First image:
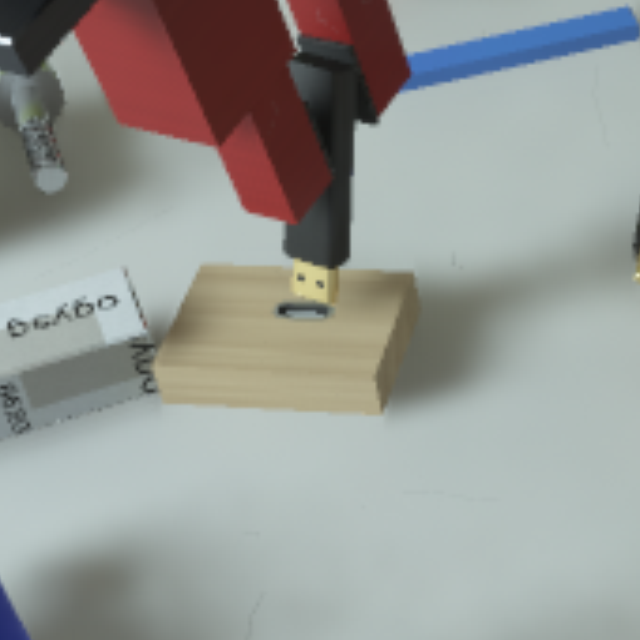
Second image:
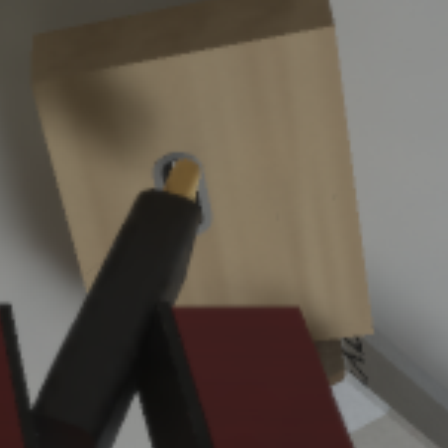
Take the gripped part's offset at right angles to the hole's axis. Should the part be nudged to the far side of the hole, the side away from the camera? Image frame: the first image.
Yes

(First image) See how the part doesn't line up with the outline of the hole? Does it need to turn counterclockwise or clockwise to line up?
counterclockwise

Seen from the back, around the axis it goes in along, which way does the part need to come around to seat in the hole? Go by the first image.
Counterclockwise

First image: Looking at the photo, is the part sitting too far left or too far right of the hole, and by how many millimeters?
Too far right, 2.2 mm

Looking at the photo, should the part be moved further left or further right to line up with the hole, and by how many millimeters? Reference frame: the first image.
Further left, 2.2 mm

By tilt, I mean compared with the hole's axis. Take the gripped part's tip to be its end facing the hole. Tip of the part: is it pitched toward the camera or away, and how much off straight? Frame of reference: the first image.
Toward, 11.2°

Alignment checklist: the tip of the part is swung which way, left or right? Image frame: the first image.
left

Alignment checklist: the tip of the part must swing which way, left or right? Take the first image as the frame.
right
